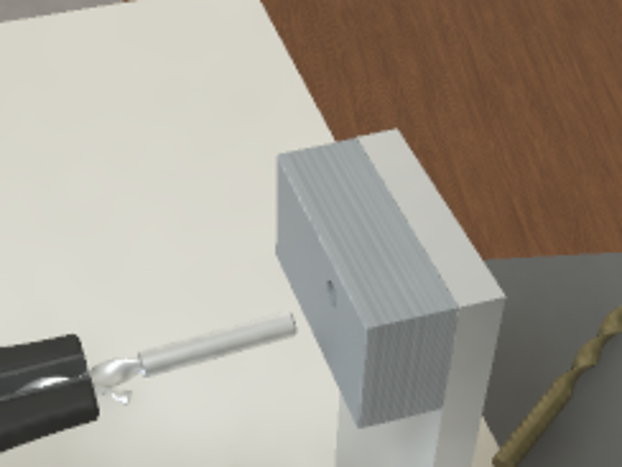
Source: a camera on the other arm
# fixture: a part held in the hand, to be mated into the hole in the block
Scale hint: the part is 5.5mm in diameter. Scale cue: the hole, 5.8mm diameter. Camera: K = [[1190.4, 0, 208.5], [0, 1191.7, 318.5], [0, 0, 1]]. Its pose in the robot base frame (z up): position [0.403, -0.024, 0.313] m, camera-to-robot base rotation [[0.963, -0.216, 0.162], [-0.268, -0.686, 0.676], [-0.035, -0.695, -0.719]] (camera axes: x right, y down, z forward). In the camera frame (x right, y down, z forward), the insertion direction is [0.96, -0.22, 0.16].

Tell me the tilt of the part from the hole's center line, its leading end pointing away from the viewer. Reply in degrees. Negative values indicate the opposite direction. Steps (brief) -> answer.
If it were straight, the part would be seen about 77° from end-on
It's seen about 78° from end-on
Its rear end leans 78 - 77 = 1° away from the viewer, so its leading end points toward the viewer
So: -1
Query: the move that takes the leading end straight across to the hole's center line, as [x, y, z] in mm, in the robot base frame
[0.0, 5.0, 0.7]
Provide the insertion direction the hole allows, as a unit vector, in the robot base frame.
[1.00, 0.00, 0.00]
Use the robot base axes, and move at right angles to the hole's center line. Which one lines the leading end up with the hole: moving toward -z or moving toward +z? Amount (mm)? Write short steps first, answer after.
Move toward the bottom of the picture ≈ -4.1 mm, along [0.00, -0.74, -0.68]
Move away from the viewer ≈ 2.9 mm, along [0.00, 0.68, -0.74]
z: -4.1 × -0.68 + 2.9 × -0.74 = 0.6 mm
So: 0.6 mm +z
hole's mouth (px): (332,293)
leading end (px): (293,323)
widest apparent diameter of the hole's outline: 28 px
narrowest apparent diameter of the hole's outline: 7 px
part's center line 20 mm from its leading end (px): (198,349)
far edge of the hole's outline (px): (328,294)
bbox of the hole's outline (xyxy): [327, 280, 336, 307]
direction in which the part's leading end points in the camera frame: [0.95, -0.26, 0.15]
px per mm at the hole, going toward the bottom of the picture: 4.8
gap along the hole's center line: 10.1 mm
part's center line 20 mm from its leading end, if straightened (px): (198,344)
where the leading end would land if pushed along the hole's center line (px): (340,312)
